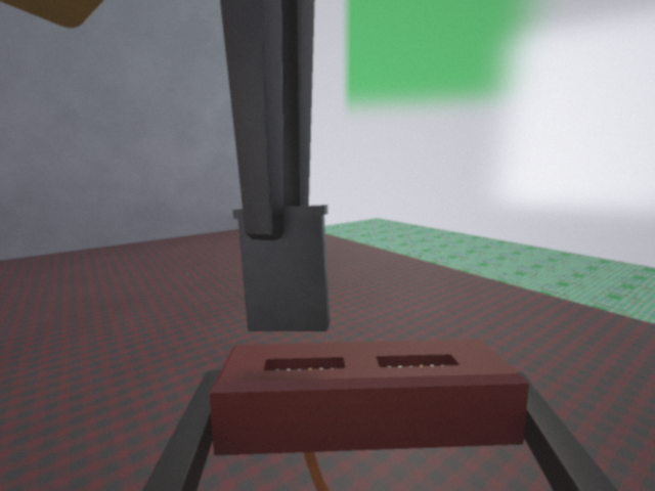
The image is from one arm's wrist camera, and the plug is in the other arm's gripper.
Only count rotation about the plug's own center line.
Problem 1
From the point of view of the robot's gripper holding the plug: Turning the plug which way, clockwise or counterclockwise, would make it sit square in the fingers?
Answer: clockwise

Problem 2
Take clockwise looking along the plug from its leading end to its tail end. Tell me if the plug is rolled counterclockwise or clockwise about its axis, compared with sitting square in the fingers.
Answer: clockwise
